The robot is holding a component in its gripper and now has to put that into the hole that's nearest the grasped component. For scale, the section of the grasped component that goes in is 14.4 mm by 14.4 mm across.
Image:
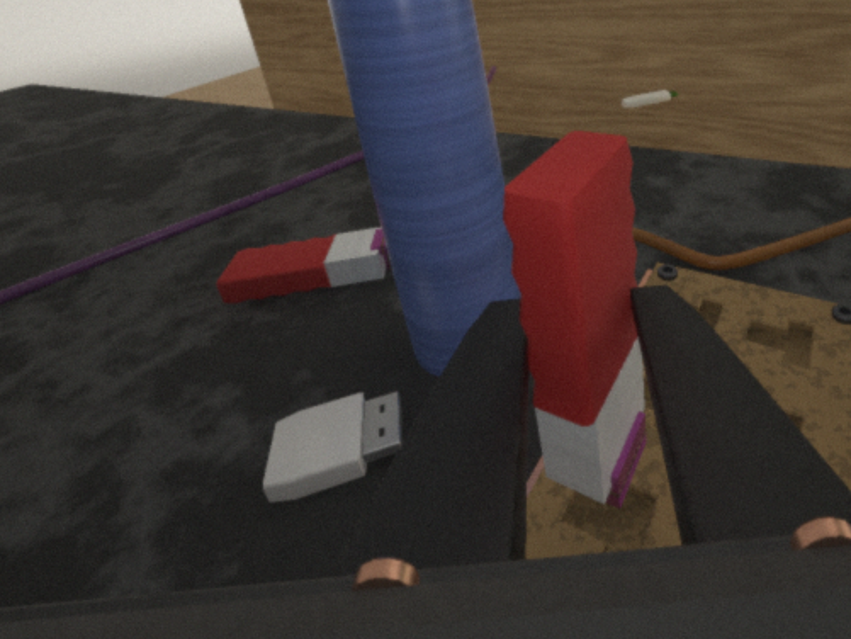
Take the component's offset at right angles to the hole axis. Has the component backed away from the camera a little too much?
Yes
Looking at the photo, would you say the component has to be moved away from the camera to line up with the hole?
No
